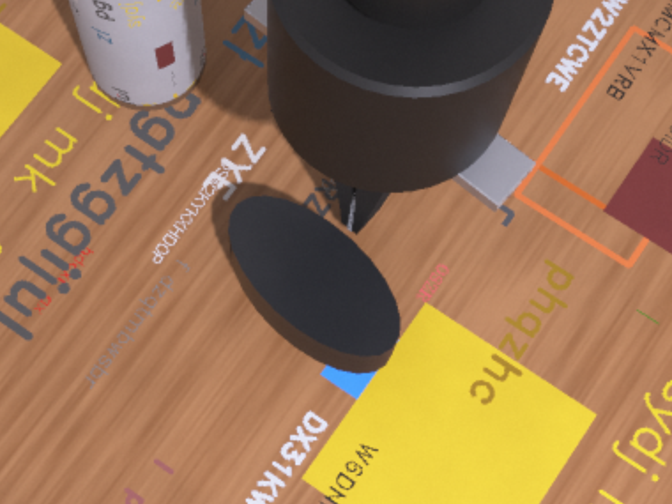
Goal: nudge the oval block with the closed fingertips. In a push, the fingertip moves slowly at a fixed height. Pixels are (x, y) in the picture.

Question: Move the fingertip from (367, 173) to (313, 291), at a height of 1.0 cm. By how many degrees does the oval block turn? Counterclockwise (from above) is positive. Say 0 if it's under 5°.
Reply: 0
